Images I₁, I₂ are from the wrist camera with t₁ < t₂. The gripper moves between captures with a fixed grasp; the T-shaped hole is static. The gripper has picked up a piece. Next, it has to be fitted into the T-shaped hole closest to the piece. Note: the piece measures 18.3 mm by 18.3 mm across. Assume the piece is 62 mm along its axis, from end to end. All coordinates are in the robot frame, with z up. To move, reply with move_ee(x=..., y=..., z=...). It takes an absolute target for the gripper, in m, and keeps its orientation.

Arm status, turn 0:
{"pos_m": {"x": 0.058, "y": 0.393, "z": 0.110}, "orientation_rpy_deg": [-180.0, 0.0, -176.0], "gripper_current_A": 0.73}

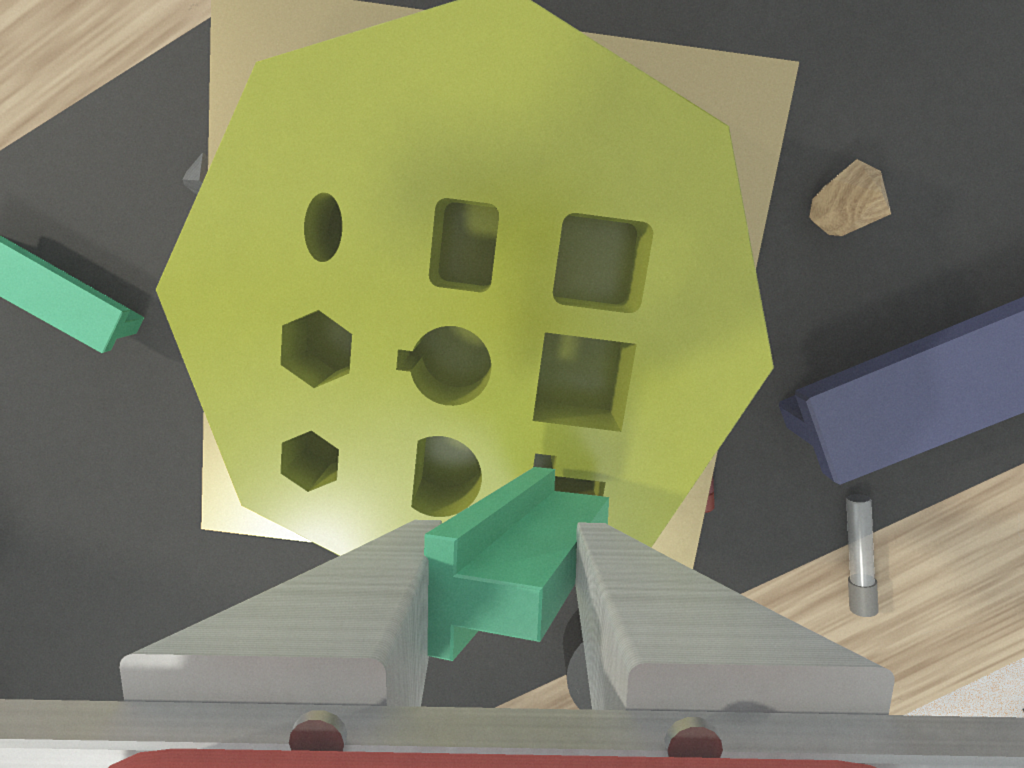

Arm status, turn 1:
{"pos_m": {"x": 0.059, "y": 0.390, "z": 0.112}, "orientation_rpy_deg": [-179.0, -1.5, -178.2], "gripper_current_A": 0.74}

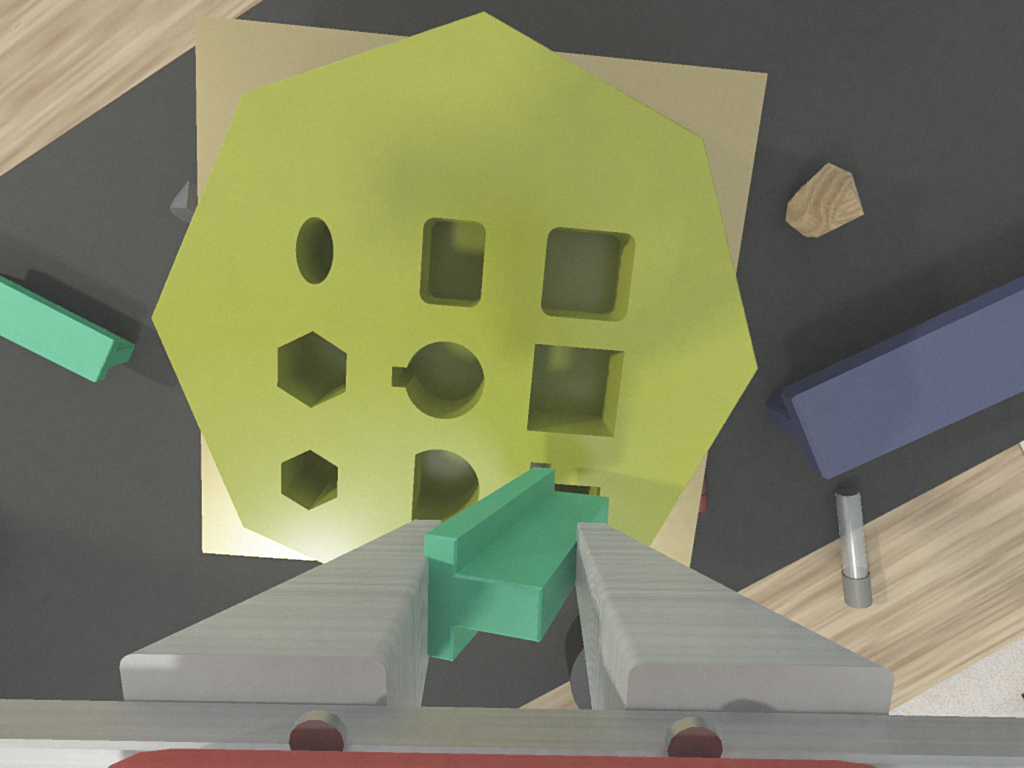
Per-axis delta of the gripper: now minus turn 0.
{"x": 0.001, "y": -0.003, "z": 0.002}
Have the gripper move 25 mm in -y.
move_ee(x=0.059, y=0.365, z=0.112)
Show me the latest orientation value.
[-179.0, -1.5, -178.2]
